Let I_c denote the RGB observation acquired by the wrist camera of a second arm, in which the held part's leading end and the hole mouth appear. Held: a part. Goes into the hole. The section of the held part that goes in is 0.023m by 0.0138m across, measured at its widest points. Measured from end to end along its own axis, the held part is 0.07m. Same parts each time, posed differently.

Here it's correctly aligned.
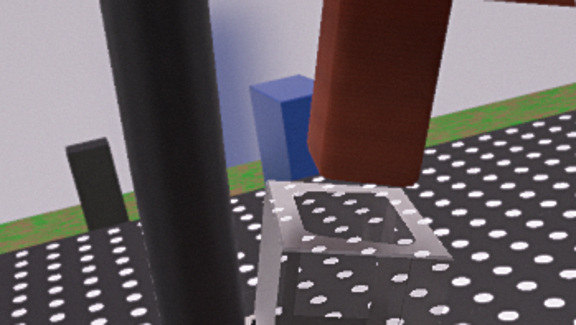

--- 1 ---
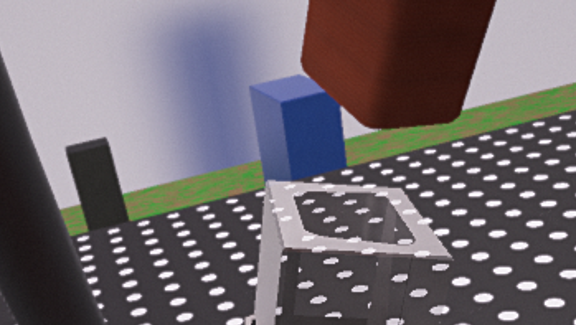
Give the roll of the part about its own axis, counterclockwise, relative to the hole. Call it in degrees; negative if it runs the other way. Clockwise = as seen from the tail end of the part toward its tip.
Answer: 26.4
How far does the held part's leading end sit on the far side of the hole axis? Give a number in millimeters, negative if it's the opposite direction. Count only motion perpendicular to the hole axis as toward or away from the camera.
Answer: -5.5
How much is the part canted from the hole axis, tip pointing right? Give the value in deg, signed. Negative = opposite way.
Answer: -3.7
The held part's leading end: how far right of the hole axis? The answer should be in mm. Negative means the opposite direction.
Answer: 0.5
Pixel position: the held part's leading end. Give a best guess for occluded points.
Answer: (372, 89)

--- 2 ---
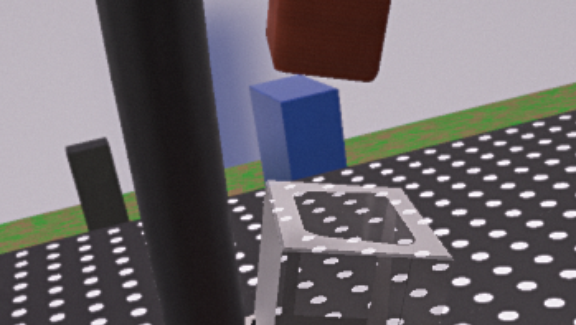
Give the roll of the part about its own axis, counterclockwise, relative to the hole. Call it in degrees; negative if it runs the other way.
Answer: 0.0
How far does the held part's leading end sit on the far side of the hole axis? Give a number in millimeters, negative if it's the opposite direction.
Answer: -1.3
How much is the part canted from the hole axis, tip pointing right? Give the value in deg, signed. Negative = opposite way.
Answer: -1.1
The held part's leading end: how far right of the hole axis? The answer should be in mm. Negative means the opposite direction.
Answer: -7.8
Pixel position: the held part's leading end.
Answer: (316, 58)

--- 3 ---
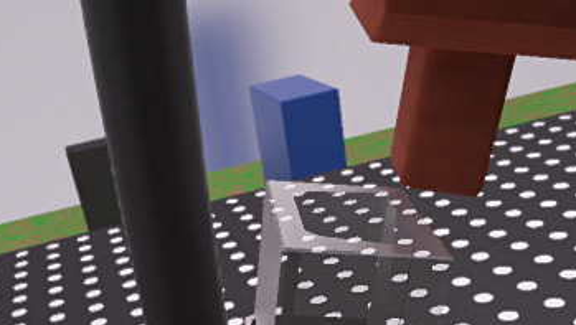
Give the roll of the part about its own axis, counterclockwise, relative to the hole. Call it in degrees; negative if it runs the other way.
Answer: -4.7
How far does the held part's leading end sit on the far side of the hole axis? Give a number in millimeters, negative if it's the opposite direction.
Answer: 27.0
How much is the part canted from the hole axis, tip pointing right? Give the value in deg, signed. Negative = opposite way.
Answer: -0.6
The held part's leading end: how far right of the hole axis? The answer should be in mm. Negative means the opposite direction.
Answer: 12.2
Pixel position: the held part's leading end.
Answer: (431, 174)

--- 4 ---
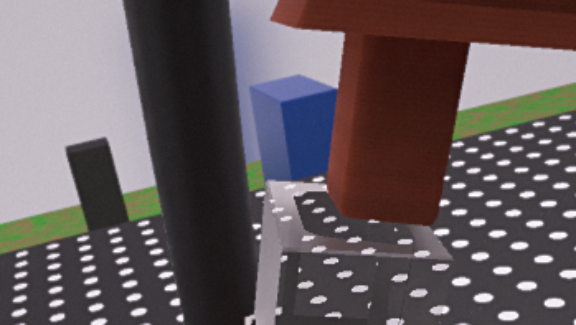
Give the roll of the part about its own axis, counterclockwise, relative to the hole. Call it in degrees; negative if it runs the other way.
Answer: -0.6
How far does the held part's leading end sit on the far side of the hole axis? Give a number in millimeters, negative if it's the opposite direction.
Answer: 0.8
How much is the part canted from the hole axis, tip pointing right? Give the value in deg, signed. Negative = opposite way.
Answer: 0.6
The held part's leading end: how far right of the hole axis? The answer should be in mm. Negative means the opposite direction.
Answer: 3.7
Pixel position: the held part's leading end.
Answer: (375, 205)

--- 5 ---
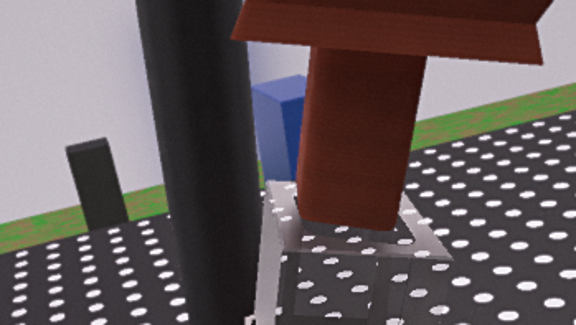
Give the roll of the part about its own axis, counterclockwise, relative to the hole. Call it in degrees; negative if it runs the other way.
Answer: -4.5
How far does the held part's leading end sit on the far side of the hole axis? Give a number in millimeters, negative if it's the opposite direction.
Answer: -3.0
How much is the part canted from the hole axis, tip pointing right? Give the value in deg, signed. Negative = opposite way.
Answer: -0.2
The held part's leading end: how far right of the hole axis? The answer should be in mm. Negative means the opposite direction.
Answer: -1.5
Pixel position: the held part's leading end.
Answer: (341, 203)
